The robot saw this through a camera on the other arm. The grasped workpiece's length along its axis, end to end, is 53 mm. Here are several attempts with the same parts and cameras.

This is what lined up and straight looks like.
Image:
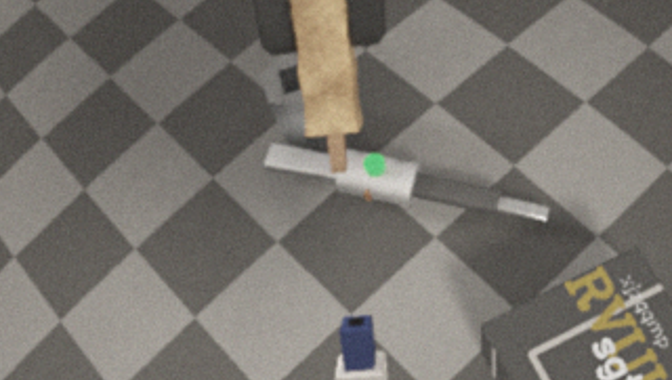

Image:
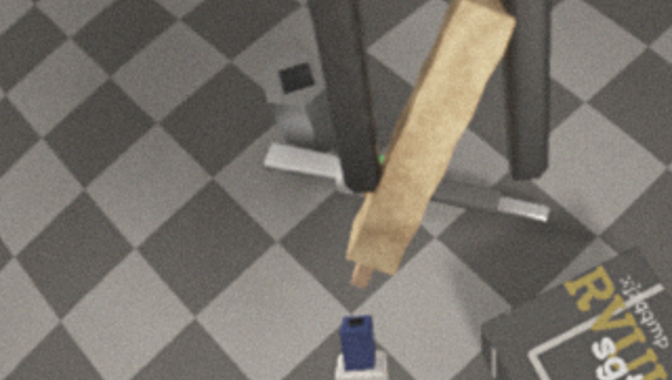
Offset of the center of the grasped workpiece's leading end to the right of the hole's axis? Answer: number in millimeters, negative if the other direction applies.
1.3

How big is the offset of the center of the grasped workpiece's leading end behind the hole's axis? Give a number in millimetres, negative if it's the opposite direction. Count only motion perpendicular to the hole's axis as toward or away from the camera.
-1.5
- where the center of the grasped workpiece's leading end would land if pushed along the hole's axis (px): (363, 324)

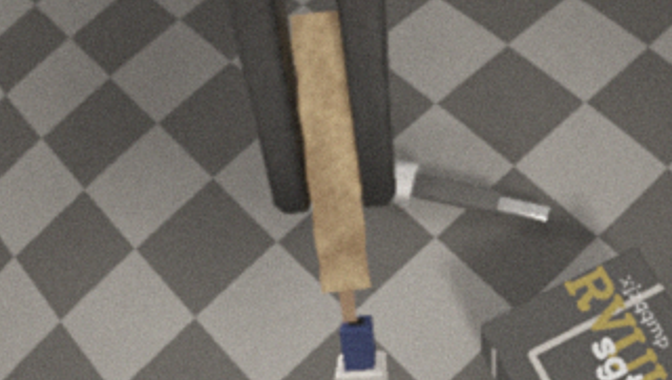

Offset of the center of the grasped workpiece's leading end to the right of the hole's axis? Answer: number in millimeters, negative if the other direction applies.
-1.1

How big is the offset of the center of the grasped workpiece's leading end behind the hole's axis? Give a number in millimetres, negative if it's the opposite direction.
-0.5
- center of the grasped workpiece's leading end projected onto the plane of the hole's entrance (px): (349, 323)
